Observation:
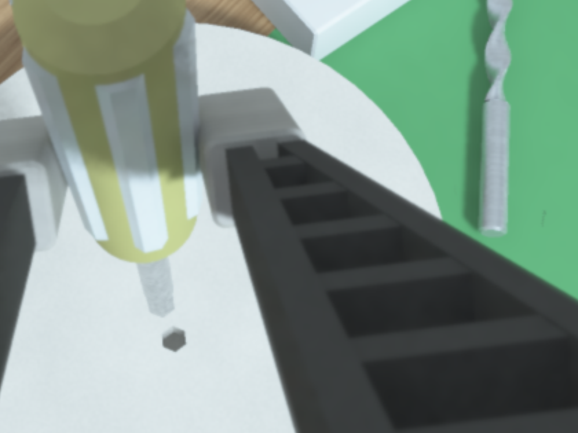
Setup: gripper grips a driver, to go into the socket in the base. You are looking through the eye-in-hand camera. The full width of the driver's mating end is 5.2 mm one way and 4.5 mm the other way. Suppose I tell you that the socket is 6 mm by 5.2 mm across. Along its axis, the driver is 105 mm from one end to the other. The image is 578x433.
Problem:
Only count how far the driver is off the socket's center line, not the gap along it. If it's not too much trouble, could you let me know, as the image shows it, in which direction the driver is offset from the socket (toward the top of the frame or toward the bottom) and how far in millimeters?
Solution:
Toward the bottom of the frame, 3.0 mm
